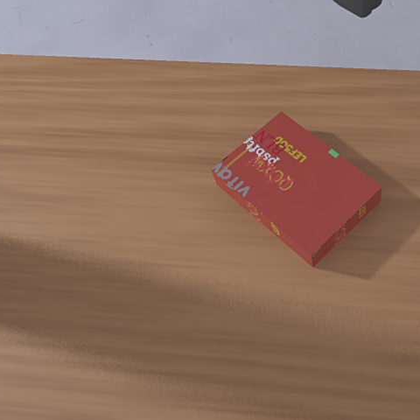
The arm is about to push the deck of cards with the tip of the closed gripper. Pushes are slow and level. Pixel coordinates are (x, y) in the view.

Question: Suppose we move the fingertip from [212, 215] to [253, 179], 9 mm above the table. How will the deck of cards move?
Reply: It slides, and turns clockwise by about 15° (seen from above).
